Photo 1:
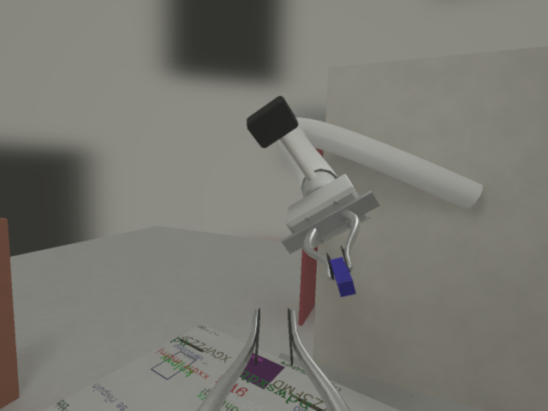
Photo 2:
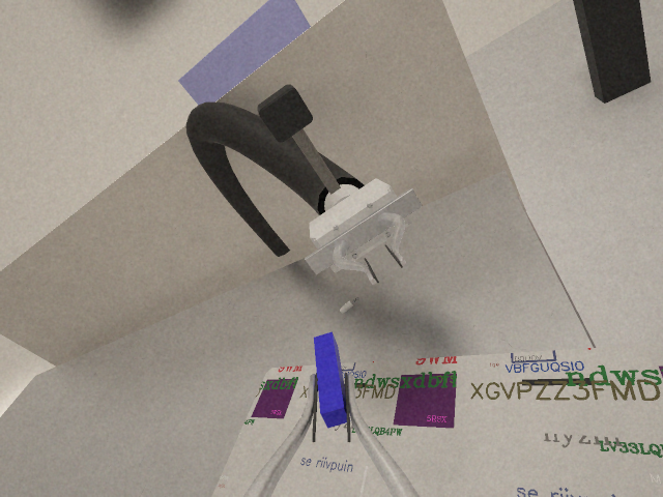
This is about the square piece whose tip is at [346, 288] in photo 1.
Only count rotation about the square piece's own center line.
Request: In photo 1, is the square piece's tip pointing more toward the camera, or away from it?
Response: Toward
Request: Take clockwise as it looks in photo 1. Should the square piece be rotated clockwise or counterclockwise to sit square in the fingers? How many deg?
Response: Counterclockwise, 17°
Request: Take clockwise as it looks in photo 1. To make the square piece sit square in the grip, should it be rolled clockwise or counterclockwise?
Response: Counterclockwise
